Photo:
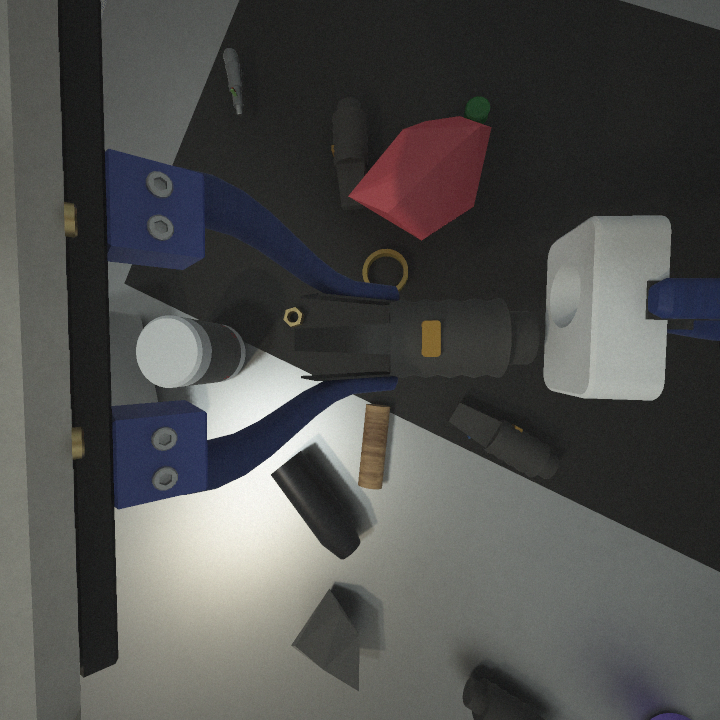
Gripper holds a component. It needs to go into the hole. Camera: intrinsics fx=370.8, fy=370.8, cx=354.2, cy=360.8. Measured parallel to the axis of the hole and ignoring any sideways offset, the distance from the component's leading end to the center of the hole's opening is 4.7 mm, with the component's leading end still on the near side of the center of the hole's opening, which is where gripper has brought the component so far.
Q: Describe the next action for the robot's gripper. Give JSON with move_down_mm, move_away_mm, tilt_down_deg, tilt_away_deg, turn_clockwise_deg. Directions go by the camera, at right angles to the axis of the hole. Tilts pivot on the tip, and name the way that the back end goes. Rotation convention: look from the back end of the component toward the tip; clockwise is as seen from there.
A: {"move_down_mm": -12.3, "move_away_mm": -10.7, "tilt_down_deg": -2, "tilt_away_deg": 1, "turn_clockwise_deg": 0}

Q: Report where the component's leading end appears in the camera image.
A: (528, 337)

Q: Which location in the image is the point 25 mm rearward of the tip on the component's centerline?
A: (446, 338)

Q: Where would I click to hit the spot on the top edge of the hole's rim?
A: (566, 262)

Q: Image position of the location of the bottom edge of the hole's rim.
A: (561, 327)

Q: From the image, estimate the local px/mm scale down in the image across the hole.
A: 3.7

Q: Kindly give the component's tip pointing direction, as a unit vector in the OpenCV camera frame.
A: [1.00, -0.01, -0.07]

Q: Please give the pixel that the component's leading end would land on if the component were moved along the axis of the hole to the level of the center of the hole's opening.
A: (544, 338)

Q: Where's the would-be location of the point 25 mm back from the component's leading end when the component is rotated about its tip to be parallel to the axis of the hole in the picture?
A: (446, 336)

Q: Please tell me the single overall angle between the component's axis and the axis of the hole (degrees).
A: 2
